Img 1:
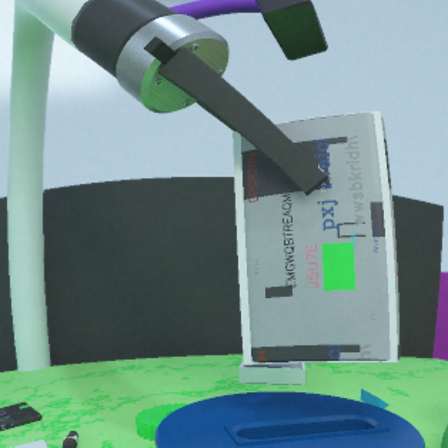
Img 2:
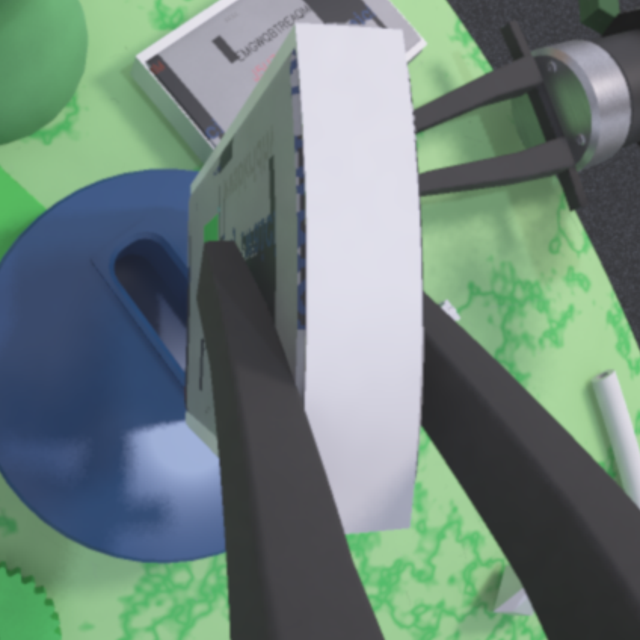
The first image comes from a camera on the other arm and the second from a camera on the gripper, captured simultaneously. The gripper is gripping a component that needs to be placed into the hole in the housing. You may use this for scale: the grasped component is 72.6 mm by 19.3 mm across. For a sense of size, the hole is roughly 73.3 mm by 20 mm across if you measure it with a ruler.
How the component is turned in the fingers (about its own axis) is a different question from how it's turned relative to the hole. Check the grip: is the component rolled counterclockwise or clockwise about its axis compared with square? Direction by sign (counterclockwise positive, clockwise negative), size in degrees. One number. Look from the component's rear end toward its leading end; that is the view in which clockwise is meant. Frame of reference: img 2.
-3.0
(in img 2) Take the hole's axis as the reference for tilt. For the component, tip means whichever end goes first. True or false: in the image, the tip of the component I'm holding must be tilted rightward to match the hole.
False
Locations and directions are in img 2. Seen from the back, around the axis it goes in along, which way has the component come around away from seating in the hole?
Clockwise
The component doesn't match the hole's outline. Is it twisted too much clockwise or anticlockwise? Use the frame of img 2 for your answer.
clockwise
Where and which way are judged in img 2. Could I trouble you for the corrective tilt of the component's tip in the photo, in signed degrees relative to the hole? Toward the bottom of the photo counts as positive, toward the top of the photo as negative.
+6.0°
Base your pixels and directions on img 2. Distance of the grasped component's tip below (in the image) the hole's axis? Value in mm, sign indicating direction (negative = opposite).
-4.7
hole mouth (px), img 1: (309, 425)
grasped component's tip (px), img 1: (322, 361)
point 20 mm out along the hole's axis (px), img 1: (311, 386)
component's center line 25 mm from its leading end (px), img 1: (320, 308)
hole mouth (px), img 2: (191, 330)
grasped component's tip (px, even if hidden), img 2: (218, 302)
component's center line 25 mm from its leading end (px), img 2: (234, 299)
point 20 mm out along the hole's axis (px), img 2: (206, 323)
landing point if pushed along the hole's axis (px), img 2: (192, 316)
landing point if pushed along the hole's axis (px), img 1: (318, 427)
